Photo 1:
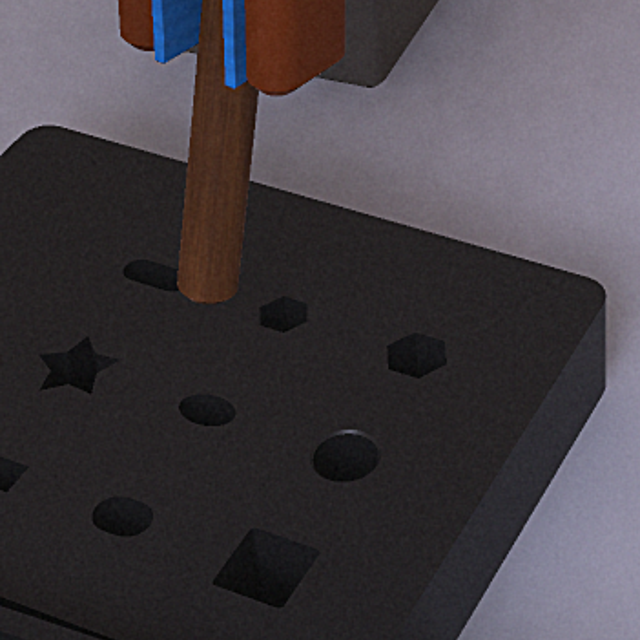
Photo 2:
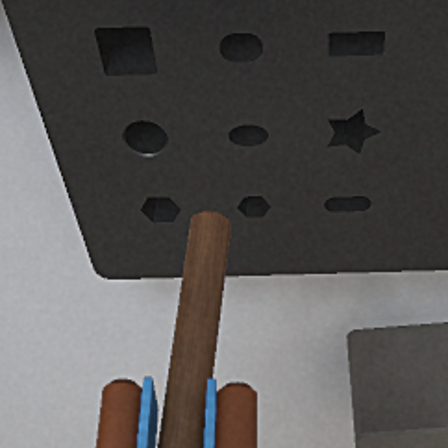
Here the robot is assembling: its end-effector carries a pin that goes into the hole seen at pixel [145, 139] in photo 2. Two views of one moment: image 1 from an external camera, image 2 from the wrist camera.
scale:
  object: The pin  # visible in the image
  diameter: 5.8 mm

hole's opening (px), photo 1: (345, 455)
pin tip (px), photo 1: (206, 292)
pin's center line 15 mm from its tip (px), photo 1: (220, 158)
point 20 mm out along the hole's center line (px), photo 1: (327, 314)
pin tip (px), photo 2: (211, 217)
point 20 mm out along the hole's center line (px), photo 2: (132, 229)
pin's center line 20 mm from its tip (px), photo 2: (194, 348)
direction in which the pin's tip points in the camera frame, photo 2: [0.08, -0.91, 0.40]
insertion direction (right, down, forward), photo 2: [-0.01, -0.79, 0.61]
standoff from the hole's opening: 20.8 mm
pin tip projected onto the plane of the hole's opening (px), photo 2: (217, 123)
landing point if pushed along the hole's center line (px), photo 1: (233, 439)
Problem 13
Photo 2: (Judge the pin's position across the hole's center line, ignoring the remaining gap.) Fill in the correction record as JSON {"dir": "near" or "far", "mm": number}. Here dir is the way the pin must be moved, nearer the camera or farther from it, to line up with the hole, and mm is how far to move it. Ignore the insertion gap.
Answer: {"dir": "far", "mm": 5.1}
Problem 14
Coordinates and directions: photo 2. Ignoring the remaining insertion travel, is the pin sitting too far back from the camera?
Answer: No.
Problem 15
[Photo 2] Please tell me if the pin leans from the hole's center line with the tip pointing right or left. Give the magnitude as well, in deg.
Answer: 3 degrees right
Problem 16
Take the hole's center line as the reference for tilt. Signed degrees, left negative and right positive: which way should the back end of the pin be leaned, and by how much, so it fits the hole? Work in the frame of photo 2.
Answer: +3°
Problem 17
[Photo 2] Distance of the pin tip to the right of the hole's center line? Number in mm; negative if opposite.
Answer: 11.1
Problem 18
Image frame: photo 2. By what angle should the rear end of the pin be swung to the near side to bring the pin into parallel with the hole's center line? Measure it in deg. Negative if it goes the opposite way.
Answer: 15
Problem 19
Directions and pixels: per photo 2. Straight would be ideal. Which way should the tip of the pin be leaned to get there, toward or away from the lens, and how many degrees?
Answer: Away from the lens, 15°
